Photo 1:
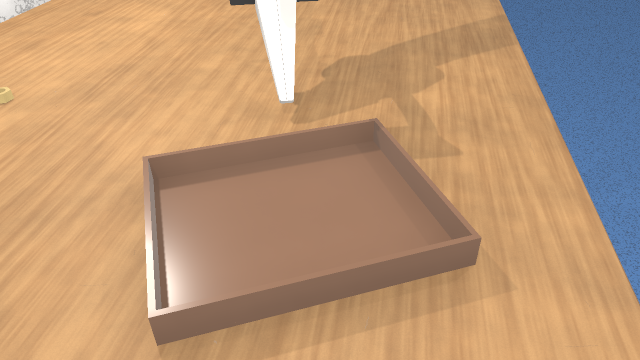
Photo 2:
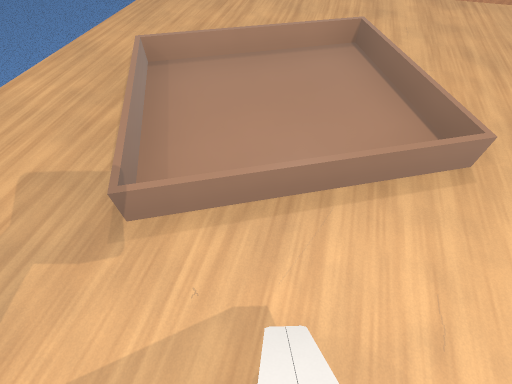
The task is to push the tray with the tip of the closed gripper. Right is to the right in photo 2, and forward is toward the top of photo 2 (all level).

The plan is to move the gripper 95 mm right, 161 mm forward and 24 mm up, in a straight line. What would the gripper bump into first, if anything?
Nothing

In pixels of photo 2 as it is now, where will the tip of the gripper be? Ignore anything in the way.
(422, 42)

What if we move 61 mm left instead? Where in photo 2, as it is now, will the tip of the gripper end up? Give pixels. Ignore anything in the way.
(103, 333)

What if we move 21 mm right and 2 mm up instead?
(348, 332)
